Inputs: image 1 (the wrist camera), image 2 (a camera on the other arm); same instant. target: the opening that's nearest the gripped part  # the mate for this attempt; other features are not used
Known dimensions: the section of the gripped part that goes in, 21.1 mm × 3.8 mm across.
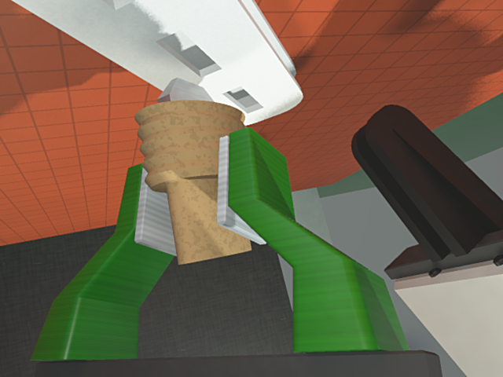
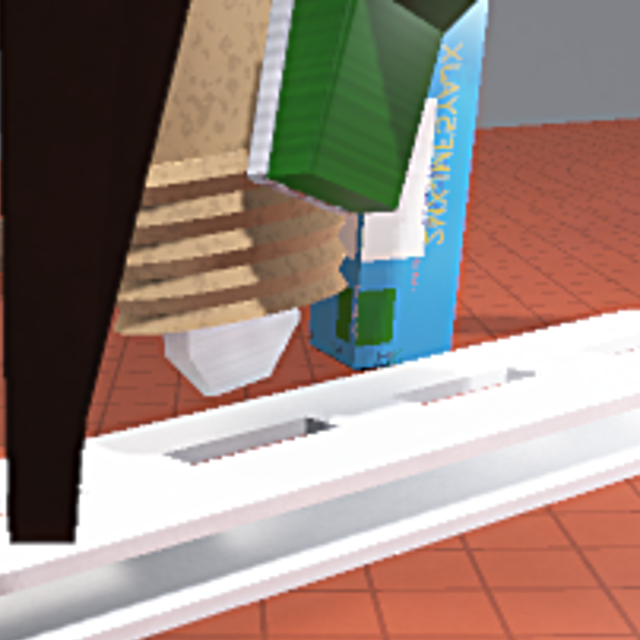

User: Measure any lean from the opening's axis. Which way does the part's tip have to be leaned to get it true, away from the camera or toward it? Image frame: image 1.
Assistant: Away
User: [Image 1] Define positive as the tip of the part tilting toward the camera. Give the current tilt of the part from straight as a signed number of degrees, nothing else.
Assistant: 4
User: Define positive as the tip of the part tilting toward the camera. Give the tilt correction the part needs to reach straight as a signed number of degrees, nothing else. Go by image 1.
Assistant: -4
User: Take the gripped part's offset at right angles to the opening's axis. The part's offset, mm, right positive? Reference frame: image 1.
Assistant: -2.6 mm
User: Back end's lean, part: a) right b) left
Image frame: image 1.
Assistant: b
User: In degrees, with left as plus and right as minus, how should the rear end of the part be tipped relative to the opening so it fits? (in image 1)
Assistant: -4°
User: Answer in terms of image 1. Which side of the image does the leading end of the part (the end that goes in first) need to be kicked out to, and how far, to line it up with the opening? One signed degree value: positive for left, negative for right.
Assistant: 4°
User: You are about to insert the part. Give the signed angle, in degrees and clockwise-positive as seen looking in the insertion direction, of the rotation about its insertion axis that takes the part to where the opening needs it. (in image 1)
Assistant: +12°
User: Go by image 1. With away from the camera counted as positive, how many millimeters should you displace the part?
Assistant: -1.3 mm
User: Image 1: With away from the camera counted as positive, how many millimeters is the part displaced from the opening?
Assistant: 1.3 mm
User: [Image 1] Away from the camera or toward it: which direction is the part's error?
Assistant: Away from the camera.
